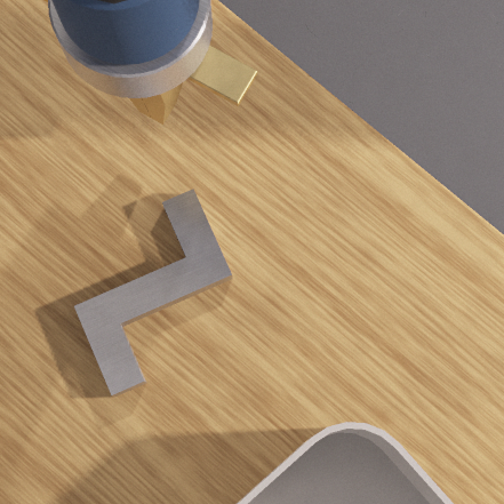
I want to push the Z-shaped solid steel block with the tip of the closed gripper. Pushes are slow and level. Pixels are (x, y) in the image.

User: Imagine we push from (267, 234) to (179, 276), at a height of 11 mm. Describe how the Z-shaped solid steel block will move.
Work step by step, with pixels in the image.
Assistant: In the image, it goes mostly left.
The center of mass is at (154, 292).
The push's line passes through the center of mass.
Pushing left, through the center of mass, slides it with almost no turn.
Answer: It slides along with almost no turn.
